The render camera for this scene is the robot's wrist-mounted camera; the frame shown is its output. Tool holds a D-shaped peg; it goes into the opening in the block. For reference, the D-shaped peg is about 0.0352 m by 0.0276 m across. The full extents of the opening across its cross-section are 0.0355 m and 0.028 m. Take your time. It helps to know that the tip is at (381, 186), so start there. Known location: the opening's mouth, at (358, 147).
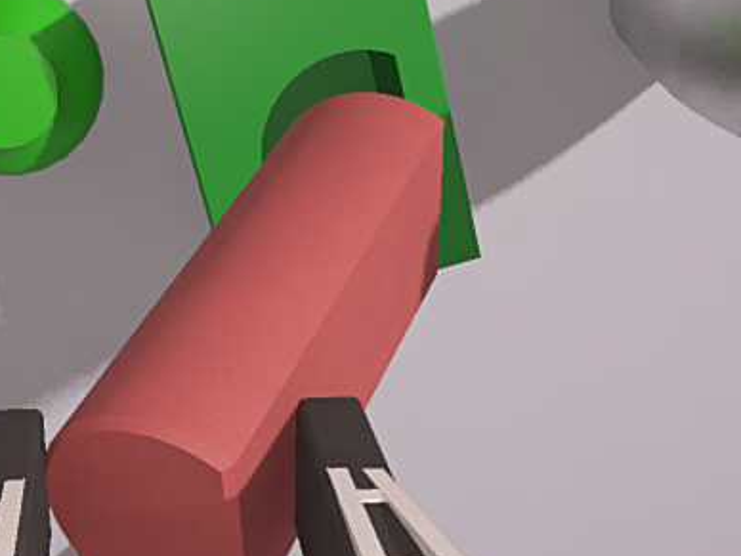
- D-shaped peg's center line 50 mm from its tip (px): (259, 380)
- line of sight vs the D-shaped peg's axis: 37.7°
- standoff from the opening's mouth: 0.031 m
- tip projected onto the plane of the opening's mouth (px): (349, 145)
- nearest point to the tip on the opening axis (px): (391, 189)
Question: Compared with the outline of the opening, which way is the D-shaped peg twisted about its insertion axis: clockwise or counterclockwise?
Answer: It's twisted clockwise.
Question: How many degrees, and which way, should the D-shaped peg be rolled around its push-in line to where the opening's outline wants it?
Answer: 14.5° counterclockwise.
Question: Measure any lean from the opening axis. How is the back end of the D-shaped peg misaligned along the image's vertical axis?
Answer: Tilted down
